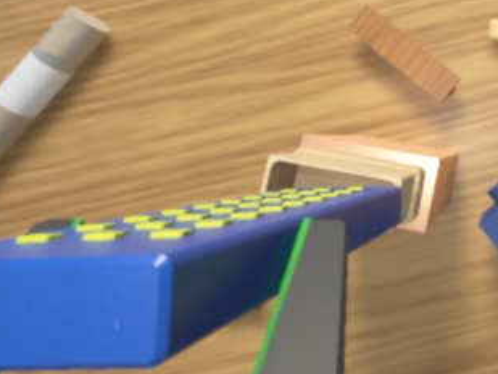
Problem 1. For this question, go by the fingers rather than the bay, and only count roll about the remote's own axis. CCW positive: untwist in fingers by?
-2°
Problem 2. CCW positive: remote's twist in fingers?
+2°
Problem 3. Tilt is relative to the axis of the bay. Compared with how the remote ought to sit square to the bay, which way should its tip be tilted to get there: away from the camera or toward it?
Away from the camera
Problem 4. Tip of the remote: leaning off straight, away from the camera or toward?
Toward
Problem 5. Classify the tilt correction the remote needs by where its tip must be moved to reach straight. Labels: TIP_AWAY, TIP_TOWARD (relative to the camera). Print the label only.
TIP_AWAY
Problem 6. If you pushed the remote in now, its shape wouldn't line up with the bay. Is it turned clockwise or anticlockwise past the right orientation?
It's turned anticlockwise past it.
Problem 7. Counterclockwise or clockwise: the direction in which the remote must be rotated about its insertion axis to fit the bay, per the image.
clockwise
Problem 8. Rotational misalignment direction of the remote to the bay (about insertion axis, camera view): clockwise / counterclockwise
counterclockwise
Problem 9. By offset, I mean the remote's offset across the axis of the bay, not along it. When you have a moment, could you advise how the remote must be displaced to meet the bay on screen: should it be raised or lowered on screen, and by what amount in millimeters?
Raised, 5.7 mm
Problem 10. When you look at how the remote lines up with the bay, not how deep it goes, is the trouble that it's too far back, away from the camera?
No
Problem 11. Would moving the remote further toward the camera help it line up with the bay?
No
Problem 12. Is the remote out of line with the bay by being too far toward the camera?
Yes
